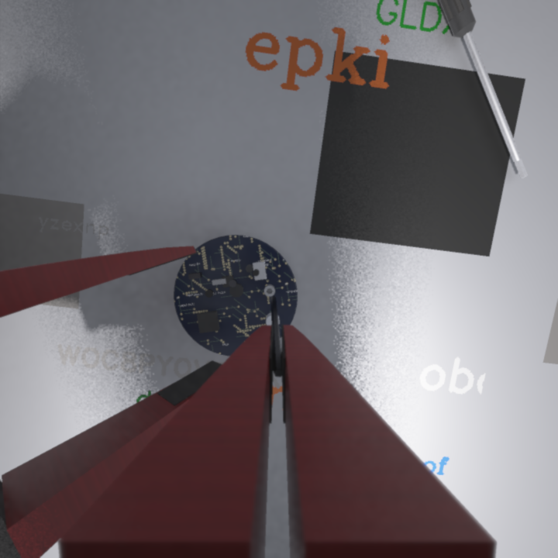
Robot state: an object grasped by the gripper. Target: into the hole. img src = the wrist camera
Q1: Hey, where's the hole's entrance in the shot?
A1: [269, 291]
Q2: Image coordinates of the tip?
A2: [273, 298]
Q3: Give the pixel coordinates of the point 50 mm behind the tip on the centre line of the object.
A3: [275, 333]
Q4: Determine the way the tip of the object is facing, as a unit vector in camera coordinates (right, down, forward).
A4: [-0.03, -0.20, 0.98]
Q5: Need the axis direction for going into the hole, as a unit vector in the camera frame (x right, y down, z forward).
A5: [-0.02, -0.12, 0.99]
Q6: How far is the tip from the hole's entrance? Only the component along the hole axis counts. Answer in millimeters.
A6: Unclear from nearly end-on: probably 0 to 13 mm. A look from the side would help.
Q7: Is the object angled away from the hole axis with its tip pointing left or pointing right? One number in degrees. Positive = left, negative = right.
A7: 1
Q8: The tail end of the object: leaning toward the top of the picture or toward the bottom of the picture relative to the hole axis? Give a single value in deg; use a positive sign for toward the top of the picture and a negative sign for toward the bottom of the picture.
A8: -5
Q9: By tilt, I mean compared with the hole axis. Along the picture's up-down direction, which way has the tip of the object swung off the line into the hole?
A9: Upward
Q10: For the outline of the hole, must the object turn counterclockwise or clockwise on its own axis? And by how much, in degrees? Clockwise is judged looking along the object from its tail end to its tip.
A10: Unclear from this view: somewhere between 5° counterclockwise and 48° counterclockwise. A closer look or another angle would help.
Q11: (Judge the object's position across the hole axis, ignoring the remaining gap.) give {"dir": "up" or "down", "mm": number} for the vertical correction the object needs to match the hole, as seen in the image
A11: {"dir": "up", "mm": 2.5}
